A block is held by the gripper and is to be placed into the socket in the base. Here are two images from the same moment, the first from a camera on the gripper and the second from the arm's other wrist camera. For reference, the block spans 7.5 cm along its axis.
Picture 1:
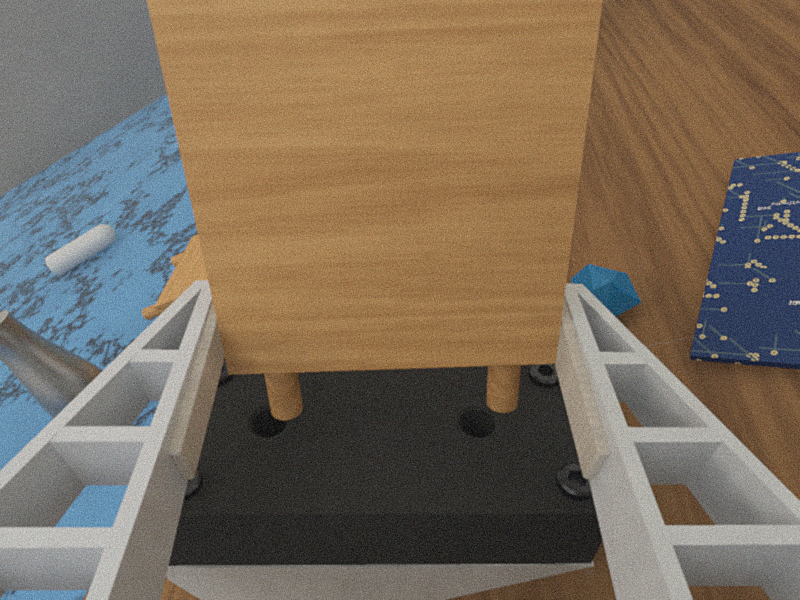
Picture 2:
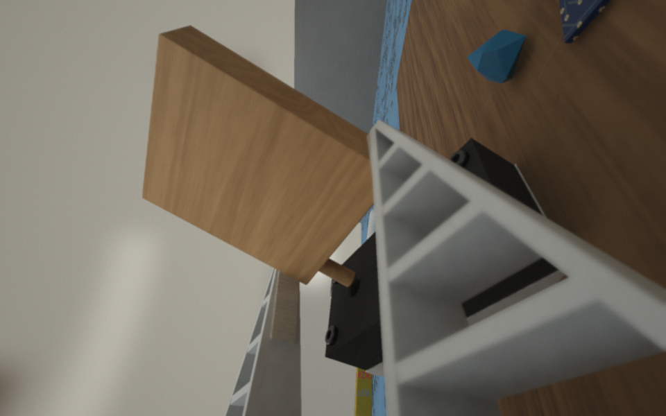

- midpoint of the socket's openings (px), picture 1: (374, 421)
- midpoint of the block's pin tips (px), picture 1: (394, 408)
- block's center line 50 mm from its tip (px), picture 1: (382, 139)
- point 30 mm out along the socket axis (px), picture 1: (373, 300)
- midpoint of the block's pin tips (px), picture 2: (383, 248)
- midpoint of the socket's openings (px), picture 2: (386, 259)
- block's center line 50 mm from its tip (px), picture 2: (239, 167)
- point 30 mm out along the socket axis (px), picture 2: (304, 221)
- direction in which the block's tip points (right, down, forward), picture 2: [0.86, 0.49, 0.12]
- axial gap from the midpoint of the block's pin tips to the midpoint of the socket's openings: 4.1 mm
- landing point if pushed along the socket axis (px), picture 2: (394, 253)
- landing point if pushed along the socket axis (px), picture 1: (394, 422)
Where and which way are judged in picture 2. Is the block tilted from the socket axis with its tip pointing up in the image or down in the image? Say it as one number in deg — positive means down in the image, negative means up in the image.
+5
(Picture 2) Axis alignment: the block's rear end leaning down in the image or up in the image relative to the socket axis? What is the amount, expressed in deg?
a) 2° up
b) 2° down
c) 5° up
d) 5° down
c
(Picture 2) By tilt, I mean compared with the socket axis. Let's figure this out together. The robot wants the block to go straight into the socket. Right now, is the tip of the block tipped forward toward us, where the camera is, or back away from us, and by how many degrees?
Forward toward us, 9 degrees.
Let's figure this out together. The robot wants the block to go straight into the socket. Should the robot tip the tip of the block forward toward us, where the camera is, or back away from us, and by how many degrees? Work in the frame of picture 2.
Back away from us, 9 degrees.
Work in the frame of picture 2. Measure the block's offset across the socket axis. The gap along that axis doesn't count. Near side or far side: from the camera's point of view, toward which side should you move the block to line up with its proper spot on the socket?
Far side
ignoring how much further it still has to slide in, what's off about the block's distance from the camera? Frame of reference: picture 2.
it's too close
